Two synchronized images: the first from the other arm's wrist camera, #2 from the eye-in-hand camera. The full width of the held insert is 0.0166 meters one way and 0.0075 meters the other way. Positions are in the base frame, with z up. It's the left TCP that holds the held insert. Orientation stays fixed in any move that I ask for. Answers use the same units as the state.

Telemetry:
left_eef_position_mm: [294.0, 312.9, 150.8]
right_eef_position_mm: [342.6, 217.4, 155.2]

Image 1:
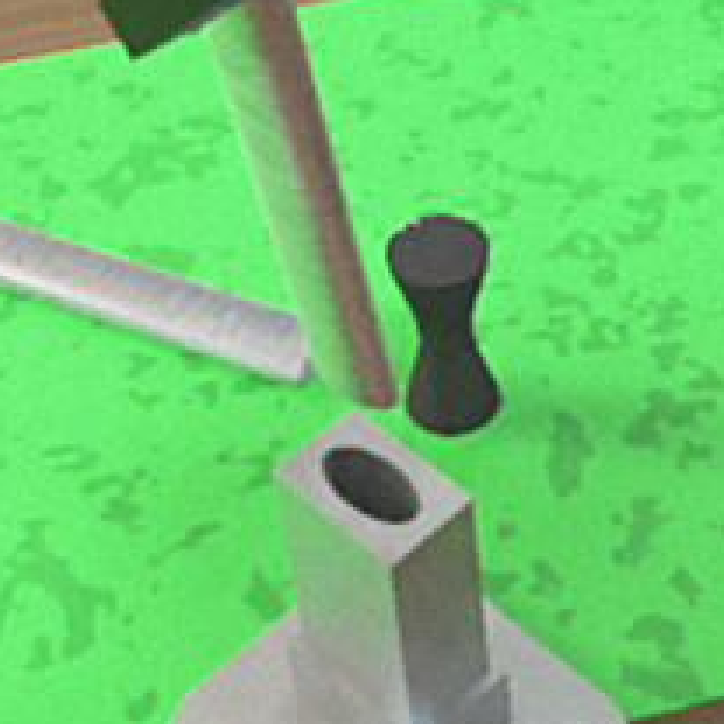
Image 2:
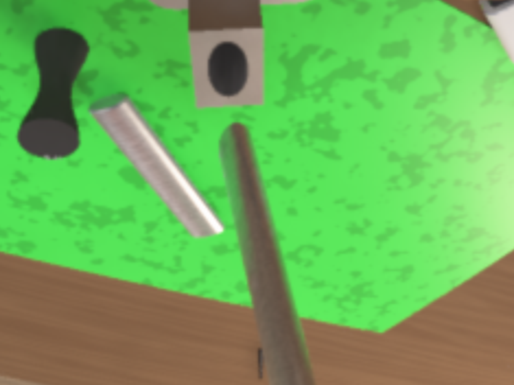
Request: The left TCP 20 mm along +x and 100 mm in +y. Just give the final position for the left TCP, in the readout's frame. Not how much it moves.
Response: [314.0, 412.9, 150.8]

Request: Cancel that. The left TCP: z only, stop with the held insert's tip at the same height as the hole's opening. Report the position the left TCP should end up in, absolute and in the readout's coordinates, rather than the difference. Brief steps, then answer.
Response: Now at [294.0, 312.9, 150.8]
Move by [0.0, 0.0, -23.1]
x: 294.0 + 0.0 = 294.0
y: 312.9 + 0.0 = 312.9
z: 150.8 - 23.1 = 127.7
So: [294.0, 312.9, 127.7]
